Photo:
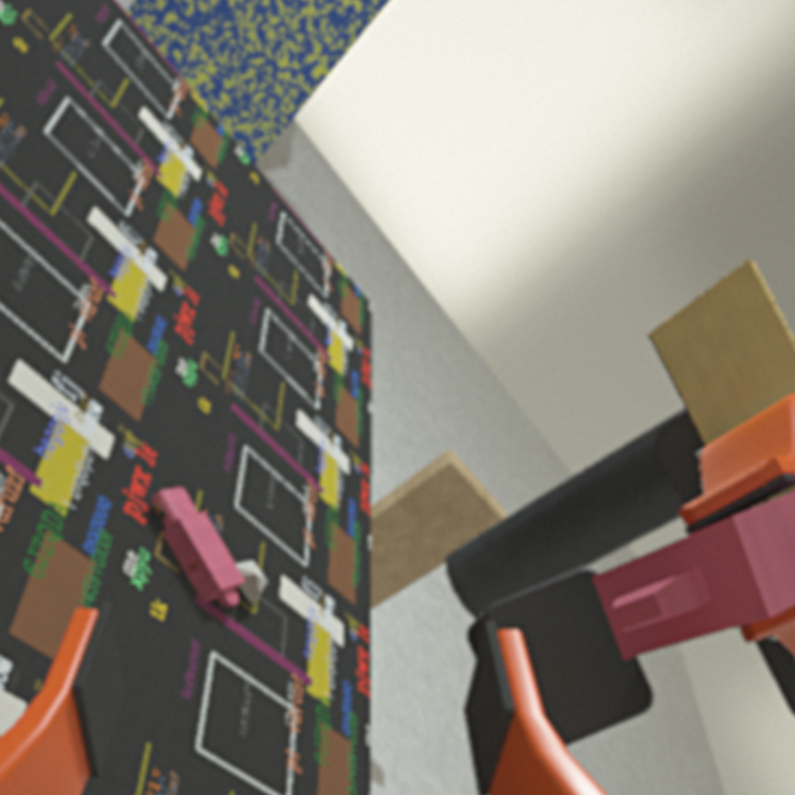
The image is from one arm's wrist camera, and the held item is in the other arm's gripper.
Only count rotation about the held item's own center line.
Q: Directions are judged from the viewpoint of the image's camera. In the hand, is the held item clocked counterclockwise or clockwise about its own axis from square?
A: clockwise
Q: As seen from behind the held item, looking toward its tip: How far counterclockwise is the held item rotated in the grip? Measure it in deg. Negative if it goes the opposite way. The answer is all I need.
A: 7
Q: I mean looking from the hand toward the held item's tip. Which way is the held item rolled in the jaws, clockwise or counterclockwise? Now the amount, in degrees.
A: 7° counterclockwise
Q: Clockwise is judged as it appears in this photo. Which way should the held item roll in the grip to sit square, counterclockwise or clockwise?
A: counterclockwise
